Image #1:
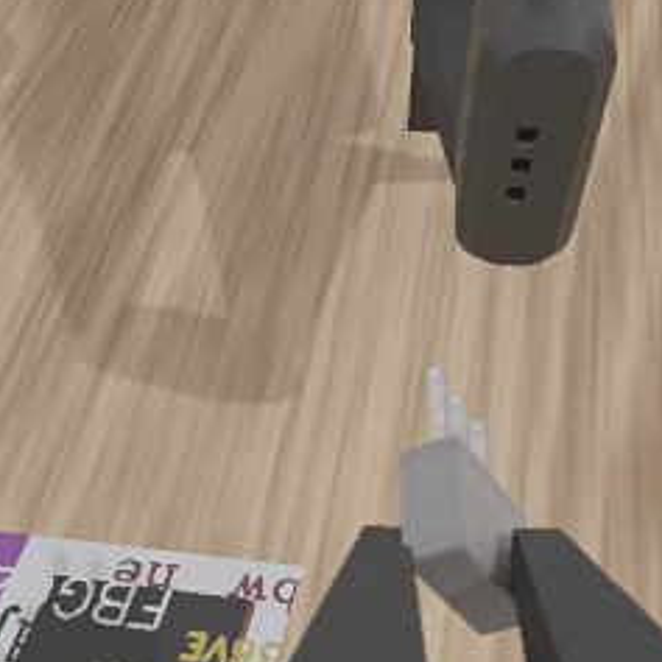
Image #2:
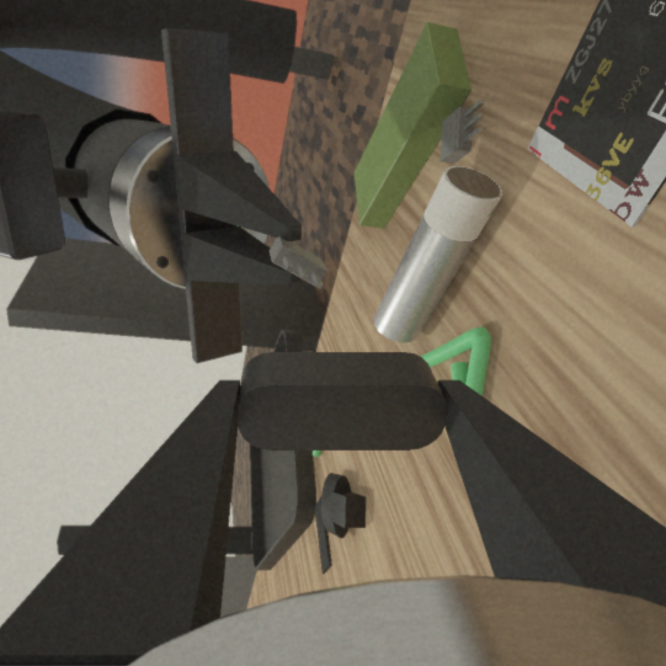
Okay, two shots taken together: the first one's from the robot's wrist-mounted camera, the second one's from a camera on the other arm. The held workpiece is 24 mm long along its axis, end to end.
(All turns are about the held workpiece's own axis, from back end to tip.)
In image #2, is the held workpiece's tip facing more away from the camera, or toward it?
Toward
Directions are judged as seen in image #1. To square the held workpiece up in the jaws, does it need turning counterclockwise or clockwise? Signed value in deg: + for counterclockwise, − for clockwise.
-31
